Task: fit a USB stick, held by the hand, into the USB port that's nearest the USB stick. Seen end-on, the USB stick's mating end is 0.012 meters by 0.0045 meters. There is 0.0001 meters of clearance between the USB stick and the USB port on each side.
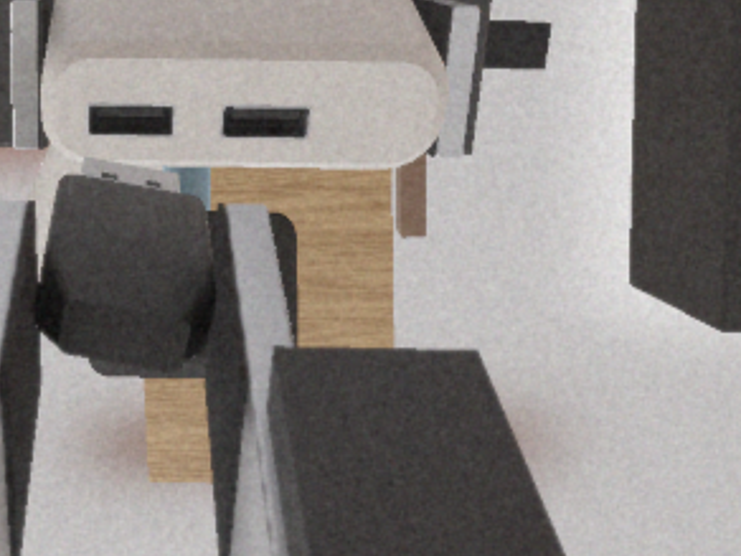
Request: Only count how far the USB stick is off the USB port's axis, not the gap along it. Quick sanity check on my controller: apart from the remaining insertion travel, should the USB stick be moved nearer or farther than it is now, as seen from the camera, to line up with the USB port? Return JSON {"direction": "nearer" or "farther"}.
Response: {"direction": "farther"}

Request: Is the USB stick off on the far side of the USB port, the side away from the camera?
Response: No

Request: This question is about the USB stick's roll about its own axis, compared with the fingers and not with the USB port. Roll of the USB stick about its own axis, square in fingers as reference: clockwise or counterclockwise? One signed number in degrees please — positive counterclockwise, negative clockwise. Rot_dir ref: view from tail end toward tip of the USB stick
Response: -10

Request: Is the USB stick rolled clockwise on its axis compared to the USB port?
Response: Yes

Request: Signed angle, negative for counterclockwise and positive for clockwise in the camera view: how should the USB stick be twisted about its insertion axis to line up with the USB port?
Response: -10°

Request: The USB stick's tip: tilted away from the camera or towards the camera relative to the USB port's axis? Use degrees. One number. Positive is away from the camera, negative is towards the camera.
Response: 11

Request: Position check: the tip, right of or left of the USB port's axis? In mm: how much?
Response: Left, 0.2 mm

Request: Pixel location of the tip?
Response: (128, 181)

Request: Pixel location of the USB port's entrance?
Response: (130, 120)

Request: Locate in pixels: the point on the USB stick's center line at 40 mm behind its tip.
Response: (123, 329)

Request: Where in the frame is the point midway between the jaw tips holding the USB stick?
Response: (124, 297)

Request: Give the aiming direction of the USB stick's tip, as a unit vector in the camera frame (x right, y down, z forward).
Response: [0.03, -0.46, 0.89]

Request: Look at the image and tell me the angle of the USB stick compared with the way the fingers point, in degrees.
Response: 8°

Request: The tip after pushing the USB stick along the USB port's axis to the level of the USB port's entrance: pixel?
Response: (130, 90)

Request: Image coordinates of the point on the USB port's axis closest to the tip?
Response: (129, 213)

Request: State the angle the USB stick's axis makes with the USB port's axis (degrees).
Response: 11°
